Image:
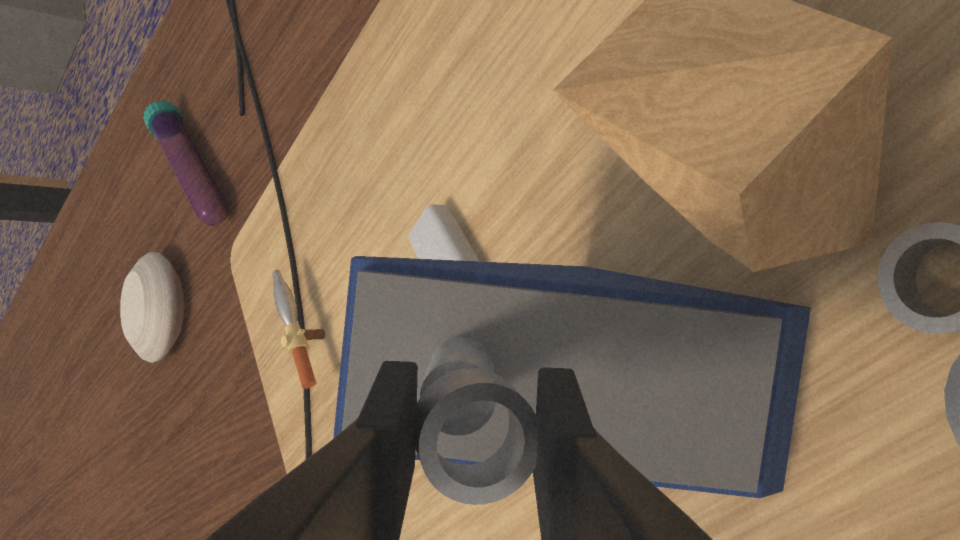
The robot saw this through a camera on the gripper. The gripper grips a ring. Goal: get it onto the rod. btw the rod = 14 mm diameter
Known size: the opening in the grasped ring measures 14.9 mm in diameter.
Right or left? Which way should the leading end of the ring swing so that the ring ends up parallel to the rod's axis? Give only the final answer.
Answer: right
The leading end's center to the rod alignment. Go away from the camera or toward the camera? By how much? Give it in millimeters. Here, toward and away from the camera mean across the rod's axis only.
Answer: toward, 4.0 mm
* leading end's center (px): (468, 424)
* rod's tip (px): (457, 398)
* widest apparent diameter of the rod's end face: 76 px
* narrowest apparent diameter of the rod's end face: 74 px
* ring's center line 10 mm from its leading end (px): (479, 441)
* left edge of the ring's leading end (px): (411, 422)
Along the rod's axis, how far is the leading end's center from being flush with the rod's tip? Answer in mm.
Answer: Can't tell exactly when looking along the axis: roughly 0 to 6 mm. A side view would help.
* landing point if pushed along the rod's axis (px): (469, 421)
